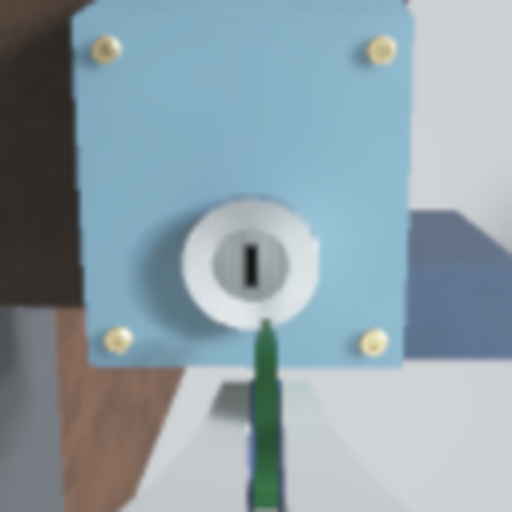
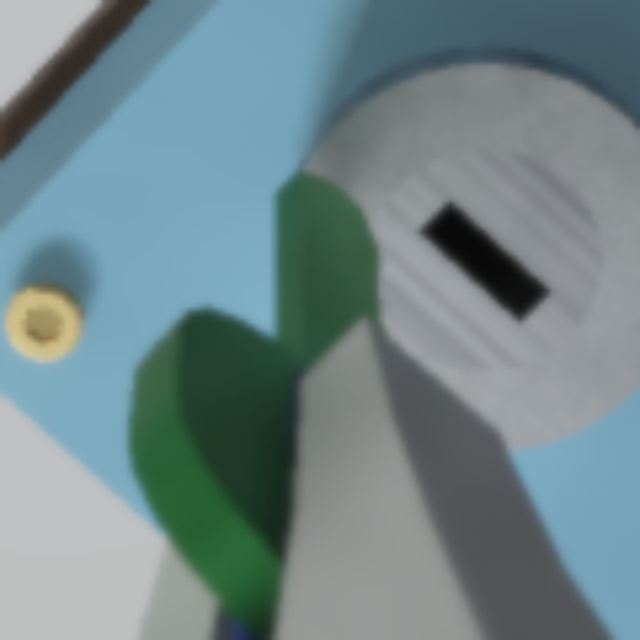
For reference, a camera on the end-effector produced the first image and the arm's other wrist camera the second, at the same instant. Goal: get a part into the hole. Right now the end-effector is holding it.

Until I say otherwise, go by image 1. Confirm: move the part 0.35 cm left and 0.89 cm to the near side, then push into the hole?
Not yet. Swing the part's rear end 4.3 deg to the far side, pivoting on its tip. Then make that move, and guide it straight in.
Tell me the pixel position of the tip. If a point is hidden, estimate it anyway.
(266, 323)
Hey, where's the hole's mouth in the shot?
(251, 265)
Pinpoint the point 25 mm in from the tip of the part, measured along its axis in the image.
(266, 374)
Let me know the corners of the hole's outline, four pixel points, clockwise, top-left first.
(243, 243), (258, 243), (258, 287), (243, 287)
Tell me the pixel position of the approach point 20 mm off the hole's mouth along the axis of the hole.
(245, 308)
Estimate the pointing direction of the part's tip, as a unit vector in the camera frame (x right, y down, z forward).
[0.00, -0.29, 0.96]
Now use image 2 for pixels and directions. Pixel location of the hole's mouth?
(484, 261)
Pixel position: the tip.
(334, 205)
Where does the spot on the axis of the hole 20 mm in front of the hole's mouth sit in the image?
(498, 375)
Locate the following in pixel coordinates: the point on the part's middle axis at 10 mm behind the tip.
(338, 269)
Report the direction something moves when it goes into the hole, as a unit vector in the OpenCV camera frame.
[0.11, -0.22, 0.97]
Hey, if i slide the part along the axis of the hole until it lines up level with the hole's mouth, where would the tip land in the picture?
(335, 188)
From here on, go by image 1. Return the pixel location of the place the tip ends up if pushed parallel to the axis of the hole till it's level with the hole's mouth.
(266, 315)
